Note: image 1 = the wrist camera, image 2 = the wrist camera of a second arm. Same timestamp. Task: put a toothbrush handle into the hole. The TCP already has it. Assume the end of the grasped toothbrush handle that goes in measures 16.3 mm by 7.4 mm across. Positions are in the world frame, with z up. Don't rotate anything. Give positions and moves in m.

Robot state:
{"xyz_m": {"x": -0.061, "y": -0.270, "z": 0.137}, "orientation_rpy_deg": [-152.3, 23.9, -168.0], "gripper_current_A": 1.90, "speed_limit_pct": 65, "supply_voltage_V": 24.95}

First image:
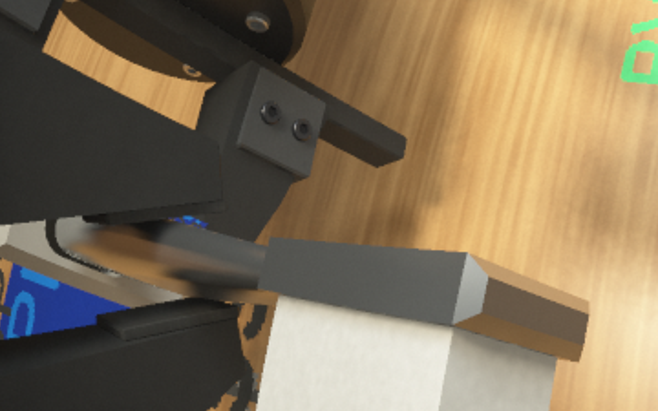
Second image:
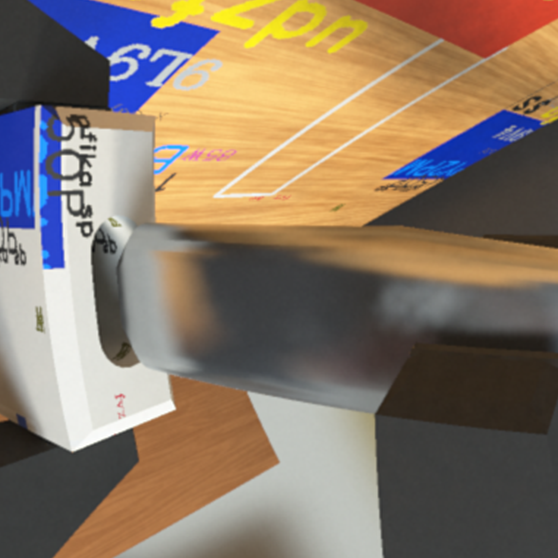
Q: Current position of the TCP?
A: {"x": -0.061, "y": -0.270, "z": 0.137}
